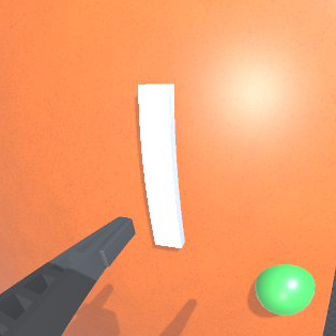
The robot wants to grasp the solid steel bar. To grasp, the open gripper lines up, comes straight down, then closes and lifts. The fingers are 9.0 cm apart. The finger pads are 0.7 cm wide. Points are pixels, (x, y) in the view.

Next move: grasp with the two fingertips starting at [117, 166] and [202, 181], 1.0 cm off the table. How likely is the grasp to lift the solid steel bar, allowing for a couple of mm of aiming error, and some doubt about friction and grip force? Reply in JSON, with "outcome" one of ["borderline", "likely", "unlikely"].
{"outcome": "borderline"}
